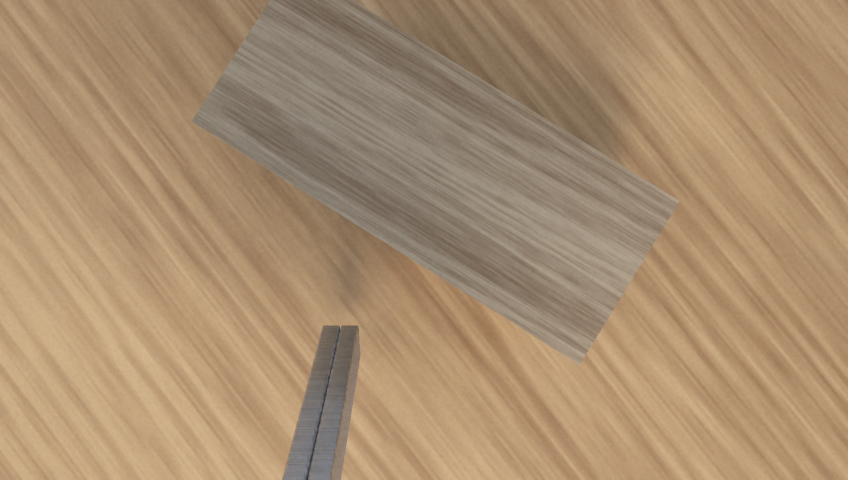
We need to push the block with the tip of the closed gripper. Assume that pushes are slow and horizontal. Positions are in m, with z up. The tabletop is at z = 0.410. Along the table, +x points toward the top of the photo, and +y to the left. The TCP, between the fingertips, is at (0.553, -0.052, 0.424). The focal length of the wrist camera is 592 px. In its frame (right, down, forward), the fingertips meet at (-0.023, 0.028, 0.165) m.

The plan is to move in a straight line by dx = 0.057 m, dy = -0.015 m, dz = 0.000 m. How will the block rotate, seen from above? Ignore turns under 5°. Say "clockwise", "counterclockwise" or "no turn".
clockwise

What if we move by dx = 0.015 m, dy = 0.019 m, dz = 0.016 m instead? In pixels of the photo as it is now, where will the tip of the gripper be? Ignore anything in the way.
(258, 287)
